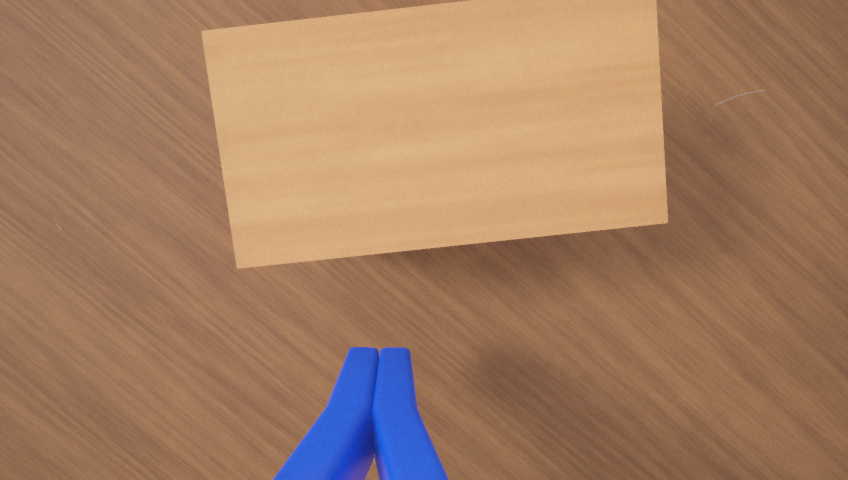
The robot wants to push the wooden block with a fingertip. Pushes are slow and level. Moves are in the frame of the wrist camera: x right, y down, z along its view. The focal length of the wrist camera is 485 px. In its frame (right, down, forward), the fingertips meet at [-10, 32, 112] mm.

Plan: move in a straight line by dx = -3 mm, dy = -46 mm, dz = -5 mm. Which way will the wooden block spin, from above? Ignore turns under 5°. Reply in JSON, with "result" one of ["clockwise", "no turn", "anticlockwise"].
{"result": "clockwise"}
